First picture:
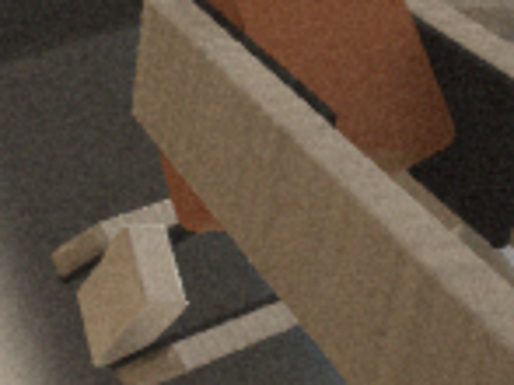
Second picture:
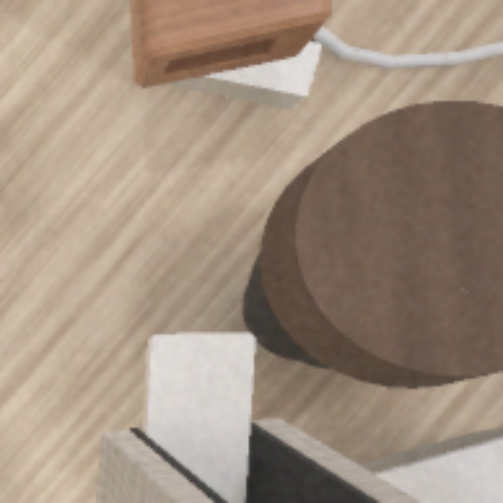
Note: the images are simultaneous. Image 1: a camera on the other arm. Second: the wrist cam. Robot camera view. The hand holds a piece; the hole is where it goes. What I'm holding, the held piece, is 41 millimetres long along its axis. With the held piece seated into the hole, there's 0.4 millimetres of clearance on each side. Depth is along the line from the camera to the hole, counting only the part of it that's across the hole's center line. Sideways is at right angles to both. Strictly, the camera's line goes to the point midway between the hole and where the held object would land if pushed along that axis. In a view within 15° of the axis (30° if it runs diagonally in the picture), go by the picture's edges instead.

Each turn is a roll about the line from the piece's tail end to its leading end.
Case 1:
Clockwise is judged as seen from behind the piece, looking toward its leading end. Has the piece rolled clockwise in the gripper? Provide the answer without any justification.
No
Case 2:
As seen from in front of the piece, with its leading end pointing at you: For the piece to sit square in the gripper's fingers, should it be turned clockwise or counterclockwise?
Counterclockwise
